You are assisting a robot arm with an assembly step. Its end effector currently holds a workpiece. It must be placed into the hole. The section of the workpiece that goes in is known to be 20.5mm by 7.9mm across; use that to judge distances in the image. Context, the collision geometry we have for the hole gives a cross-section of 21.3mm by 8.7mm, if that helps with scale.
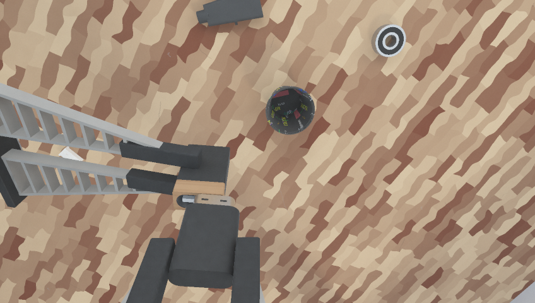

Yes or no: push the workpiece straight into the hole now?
No. Shift the workpiece 8.2 mm left and 6.1 mm farther from the camera. Then guide it straight in.

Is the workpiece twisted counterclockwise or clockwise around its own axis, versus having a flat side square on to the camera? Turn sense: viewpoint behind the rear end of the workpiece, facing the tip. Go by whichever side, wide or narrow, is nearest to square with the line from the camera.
counterclockwise

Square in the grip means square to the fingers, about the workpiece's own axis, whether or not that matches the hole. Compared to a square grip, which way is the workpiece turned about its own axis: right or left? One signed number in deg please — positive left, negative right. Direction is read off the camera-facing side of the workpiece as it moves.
-6.7

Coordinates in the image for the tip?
[215, 200]

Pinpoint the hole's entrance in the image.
[198, 202]

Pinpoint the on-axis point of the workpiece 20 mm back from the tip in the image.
[209, 231]

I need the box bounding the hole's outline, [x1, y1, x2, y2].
[177, 195, 218, 208]

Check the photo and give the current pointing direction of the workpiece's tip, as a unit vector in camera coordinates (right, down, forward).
[-0.01, -0.58, 0.81]

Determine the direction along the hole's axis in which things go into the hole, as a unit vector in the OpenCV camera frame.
[-0.01, -0.59, 0.81]

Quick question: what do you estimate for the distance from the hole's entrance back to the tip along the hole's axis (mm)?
2.7

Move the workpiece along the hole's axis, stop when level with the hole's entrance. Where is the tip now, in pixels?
[215, 196]

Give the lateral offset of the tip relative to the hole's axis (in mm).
10.2
